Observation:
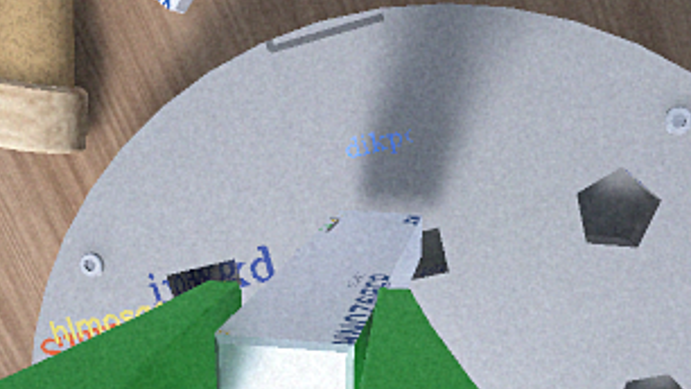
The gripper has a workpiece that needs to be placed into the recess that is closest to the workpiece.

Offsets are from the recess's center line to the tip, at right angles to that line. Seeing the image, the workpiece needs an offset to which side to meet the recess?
The right

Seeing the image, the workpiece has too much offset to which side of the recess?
The left

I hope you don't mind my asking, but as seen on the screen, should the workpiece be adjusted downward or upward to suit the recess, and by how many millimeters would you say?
Downward, 6.3 mm

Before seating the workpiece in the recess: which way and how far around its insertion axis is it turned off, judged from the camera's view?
clockwise 16°

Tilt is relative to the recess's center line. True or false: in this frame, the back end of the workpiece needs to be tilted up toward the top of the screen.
True

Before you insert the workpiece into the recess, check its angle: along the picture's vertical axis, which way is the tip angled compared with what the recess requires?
Up

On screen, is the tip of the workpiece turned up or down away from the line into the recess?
up
